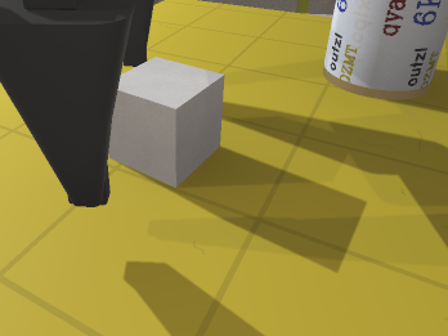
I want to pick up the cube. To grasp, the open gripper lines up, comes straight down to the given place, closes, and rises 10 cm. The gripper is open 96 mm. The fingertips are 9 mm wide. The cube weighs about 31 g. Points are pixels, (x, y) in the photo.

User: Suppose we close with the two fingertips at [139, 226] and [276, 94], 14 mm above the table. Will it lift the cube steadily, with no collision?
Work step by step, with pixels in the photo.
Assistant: Way in: clear.
Between the pads: nothing. They close 6 mm to the side of it.
Answer: No
